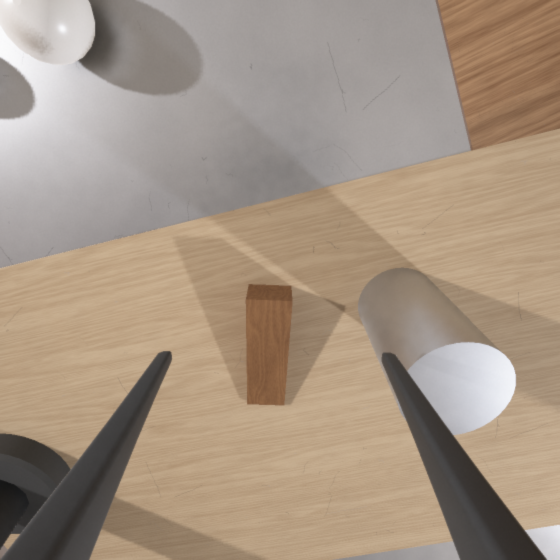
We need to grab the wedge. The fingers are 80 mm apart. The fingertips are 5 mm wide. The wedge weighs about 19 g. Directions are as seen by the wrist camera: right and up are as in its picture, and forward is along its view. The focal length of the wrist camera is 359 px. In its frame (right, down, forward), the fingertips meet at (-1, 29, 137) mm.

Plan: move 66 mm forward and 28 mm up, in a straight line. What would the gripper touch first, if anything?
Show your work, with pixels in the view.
Path of the gripper's tip: (277, 356) to (277, 282)
Height above the table: 93 mm to 21 mm
Nothing is in the way.
Answer: Nothing
